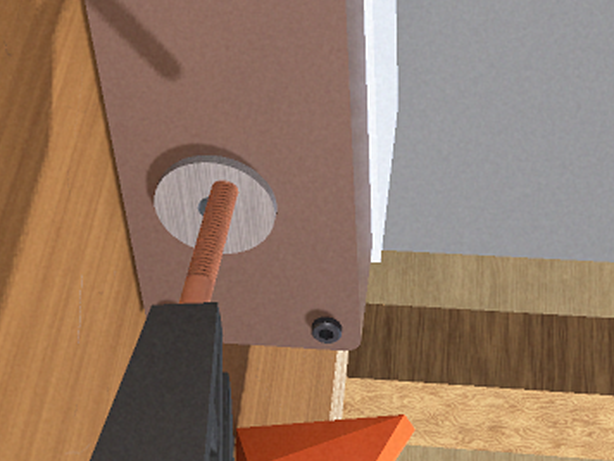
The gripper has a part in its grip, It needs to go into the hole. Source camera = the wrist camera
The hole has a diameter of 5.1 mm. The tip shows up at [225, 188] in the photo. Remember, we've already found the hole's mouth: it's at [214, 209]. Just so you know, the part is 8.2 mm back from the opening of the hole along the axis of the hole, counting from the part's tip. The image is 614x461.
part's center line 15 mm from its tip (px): [202, 274]
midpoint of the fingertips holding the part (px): [193, 354]
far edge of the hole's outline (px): [211, 221]
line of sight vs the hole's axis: 44.5°
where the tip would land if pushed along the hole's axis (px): [235, 151]

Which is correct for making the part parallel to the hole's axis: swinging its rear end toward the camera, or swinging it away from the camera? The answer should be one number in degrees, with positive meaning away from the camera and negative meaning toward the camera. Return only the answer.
-7.0

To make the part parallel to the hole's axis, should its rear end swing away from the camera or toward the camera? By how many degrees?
toward, 7.0°

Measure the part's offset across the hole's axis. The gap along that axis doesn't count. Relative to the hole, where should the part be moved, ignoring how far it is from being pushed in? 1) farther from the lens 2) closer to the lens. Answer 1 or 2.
1

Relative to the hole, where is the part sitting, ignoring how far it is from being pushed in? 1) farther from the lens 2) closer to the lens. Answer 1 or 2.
2
